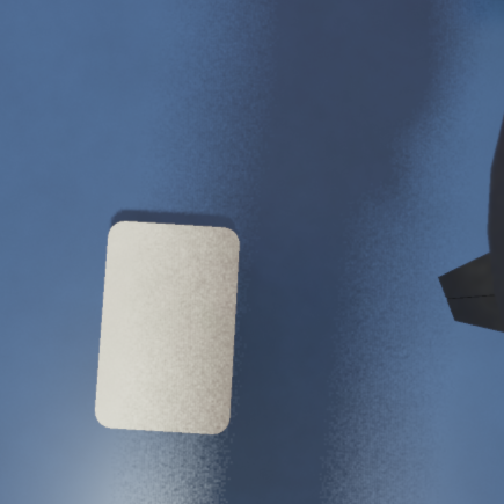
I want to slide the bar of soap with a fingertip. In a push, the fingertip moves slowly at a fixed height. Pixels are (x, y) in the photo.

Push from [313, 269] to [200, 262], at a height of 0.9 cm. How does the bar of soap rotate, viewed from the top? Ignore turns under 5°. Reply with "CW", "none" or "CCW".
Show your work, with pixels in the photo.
In the photo, it goes mostly left.
The center of mass is at [168, 326].
The push's line passes above the center of mass.
Pushing left, above the center of mass, turns it counterclockwise.
Answer: CCW
